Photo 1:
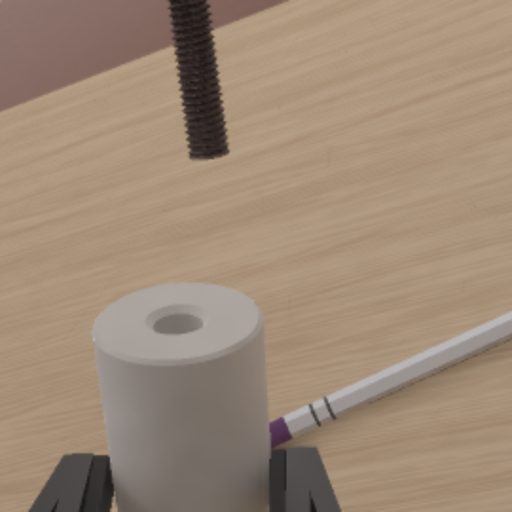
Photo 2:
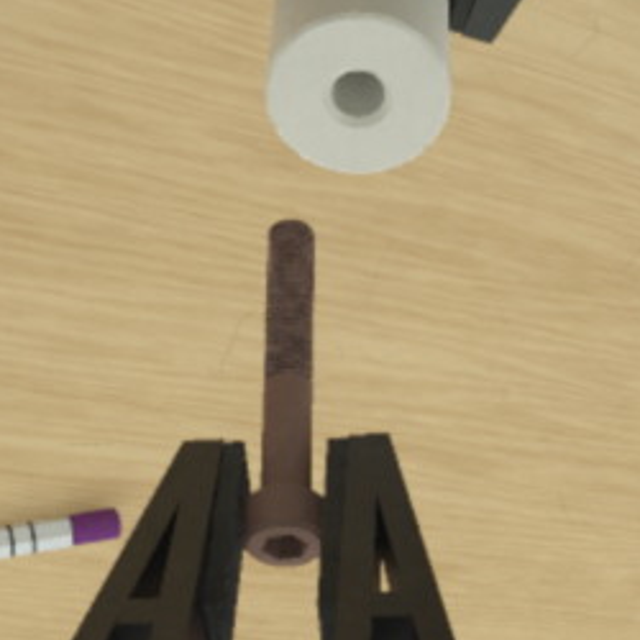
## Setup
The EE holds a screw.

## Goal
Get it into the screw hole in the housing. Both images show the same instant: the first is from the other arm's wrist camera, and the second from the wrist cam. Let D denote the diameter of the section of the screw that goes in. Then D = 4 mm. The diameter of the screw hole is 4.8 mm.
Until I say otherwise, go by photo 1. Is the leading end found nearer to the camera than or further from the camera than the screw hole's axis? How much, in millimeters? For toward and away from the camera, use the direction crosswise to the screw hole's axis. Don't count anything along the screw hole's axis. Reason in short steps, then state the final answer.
Photo 1: leading end at [209, 155], screw hole at [177, 319]
Photo 2: leading end at [291, 233], screw hole at [357, 98]
Let g be the gap along the axis, d the offset away from photo 1's camera, and s the offset to the right in photo 1
s ≈ 4.3 mm
In photo 1 it looks 14.7 mm out along the axis: 0.89 g + 0.46 d - 0.01 s = 14.7
In photo 2 it looks 11.3 mm out along the axis: 0.53 g + 0.83 d - 0.14 s = 11.3
Solving: g = 13.7 mm, d = 5.6 mm
Final answer: further, 5.6 mm
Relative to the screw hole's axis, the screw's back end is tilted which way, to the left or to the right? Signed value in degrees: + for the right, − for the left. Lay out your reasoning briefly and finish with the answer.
Leading end at [209, 155]
10 mm back along its center line: [194, 43]
If it were straight, that would be at [201, 46]
The difference has a component of 6.7 px to the left
At about 11.29 px/mm, that's 6.7 / 11.29 = 0.6 mm
Its back end leans asin(0.6 / 10) = 3° that way, so its leading end points to the right
Final answer: -3
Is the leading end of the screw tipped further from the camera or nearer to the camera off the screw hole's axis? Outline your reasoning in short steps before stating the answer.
Leading end at [209, 155]
10 mm back along its center line: [194, 43]
If it were straight, that would be at [201, 46]
The difference has a component of 5.0 px further from the camera
At about 3.17 px/mm, that's 5.0 / 3.17 = 1.6 mm
Its back end leans asin(1.6 / 10) = 9° that way, so its leading end points nearer to the camera
Final answer: nearer
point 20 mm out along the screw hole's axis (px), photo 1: [157, 112]
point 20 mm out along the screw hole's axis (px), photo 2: [353, 235]
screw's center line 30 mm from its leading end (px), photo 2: [285, 534]
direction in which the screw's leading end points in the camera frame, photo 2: [-0.01, -0.80, 0.60]
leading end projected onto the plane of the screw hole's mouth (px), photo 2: [298, 141]
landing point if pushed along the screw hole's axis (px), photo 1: [219, 289]
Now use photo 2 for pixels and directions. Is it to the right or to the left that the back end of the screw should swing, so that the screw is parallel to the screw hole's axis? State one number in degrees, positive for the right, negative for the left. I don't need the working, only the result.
-2
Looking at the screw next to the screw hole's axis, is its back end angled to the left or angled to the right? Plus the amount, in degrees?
right, 2°
